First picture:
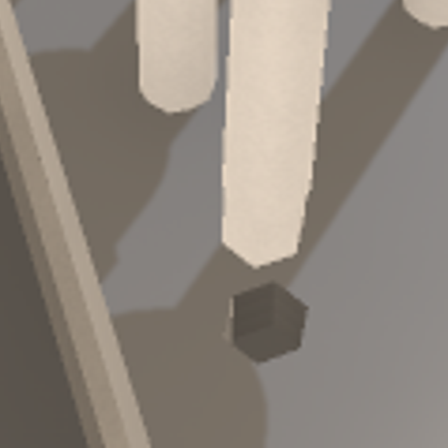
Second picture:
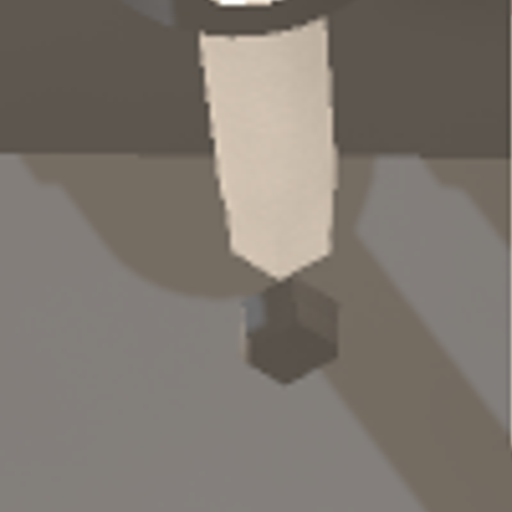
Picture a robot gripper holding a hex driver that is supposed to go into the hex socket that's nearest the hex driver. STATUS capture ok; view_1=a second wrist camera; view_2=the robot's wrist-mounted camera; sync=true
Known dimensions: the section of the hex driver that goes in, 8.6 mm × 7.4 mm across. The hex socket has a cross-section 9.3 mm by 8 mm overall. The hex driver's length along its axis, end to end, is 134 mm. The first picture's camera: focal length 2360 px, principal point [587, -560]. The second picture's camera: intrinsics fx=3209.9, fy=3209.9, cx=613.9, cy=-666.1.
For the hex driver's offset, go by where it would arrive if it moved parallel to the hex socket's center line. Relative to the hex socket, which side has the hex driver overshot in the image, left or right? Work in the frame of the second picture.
Right
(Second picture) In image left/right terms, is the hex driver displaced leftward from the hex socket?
No
